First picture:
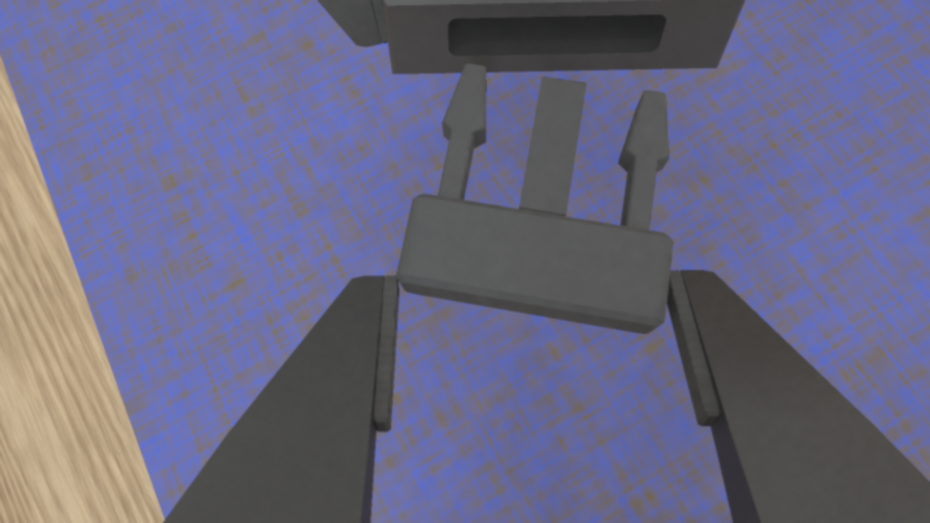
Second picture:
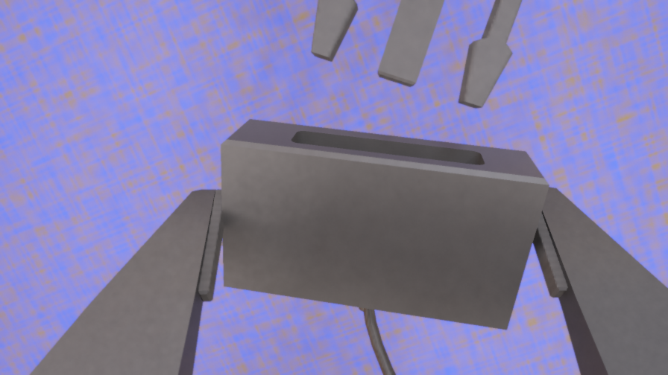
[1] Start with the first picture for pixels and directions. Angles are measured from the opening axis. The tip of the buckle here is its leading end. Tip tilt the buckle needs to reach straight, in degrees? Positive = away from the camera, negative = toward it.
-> +14°

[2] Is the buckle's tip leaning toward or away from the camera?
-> It's leaning toward the camera.

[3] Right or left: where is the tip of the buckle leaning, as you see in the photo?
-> right

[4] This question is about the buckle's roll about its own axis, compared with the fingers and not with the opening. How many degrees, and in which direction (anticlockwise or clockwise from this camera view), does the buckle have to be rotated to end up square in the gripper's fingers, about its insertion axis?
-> 2°, clockwise
